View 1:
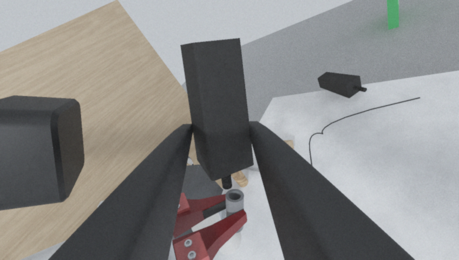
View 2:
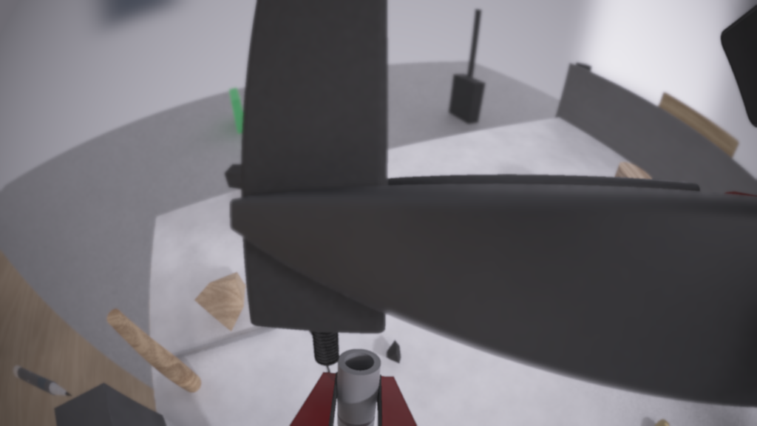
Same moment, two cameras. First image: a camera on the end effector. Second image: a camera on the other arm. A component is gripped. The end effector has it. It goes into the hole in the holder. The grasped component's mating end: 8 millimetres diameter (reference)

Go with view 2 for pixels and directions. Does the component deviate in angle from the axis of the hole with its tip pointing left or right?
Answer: Right

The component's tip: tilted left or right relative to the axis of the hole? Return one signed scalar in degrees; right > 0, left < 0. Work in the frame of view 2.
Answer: 2

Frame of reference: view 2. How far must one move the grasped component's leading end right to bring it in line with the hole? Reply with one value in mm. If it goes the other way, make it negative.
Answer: 10.1

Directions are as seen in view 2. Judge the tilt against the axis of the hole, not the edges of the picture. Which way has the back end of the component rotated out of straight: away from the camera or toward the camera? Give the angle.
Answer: Toward the camera, 4°

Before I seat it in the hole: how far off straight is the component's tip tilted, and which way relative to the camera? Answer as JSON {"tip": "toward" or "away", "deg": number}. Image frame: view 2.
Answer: {"tip": "away", "deg": 4}
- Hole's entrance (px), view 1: x=234, y=195
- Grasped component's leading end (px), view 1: x=227, y=186
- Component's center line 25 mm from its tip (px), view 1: x=223, y=159
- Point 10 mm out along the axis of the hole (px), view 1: x=234, y=184
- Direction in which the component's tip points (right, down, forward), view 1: [0.10, 0.90, 0.41]
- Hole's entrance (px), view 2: x=359, y=361
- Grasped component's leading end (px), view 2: x=326, y=358
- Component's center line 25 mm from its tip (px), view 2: x=323, y=289
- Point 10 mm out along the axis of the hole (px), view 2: x=360, y=335
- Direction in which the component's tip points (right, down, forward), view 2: [-0.04, 0.96, 0.27]
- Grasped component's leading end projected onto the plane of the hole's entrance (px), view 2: x=326, y=361
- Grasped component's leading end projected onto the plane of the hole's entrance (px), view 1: x=227, y=187

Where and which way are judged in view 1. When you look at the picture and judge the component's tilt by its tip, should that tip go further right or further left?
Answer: The tip should go further left.

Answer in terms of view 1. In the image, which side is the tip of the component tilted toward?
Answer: Right
